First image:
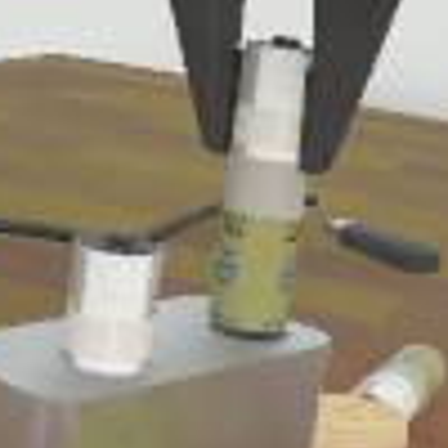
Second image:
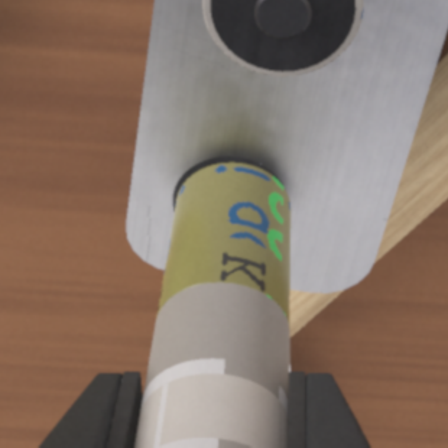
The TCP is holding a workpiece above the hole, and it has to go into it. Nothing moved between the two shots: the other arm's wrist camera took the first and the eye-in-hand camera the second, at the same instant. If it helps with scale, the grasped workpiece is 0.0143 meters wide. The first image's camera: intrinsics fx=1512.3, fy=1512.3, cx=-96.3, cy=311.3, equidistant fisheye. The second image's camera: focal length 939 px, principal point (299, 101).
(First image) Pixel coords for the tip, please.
(245, 322)
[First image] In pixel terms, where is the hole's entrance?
(248, 329)
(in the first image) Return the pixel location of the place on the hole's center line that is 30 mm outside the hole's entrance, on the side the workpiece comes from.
(271, 166)
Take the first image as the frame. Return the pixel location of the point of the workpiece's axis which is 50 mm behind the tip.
(286, 45)
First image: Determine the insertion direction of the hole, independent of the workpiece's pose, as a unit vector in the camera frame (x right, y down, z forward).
[-0.08, 0.95, 0.29]
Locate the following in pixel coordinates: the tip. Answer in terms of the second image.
(233, 206)
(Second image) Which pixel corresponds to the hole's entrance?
(230, 203)
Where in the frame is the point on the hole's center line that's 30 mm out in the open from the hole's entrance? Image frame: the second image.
(211, 390)
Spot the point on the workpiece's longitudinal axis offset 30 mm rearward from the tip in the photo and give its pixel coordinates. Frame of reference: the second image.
(216, 403)
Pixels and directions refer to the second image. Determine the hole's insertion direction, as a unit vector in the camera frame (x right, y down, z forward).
[0.00, -0.53, 0.85]
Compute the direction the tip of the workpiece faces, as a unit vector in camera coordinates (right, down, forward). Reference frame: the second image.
[0.00, -0.55, 0.83]
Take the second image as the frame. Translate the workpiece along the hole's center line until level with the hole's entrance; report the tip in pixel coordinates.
(234, 199)
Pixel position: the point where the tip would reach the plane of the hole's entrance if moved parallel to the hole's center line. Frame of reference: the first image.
(244, 329)
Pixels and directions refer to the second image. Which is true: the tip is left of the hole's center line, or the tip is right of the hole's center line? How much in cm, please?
Right, 0.04 cm
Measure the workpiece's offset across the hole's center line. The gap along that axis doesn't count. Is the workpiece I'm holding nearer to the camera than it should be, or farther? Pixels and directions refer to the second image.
It's nearer than it should be.
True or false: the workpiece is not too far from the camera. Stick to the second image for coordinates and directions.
True
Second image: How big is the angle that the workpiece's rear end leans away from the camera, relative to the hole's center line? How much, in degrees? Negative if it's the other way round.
+2
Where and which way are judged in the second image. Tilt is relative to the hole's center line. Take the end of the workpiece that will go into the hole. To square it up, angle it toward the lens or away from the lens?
Away from the lens
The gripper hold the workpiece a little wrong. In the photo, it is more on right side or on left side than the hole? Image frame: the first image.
Left side
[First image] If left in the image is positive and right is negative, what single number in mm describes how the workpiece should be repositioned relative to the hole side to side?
-0.8 mm
